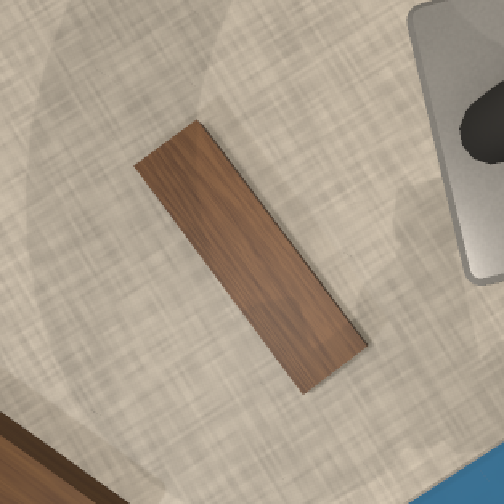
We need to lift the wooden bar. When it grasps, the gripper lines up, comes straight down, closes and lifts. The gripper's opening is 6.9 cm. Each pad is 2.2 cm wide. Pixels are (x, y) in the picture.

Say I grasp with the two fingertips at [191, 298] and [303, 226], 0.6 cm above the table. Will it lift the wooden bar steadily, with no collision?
Yes
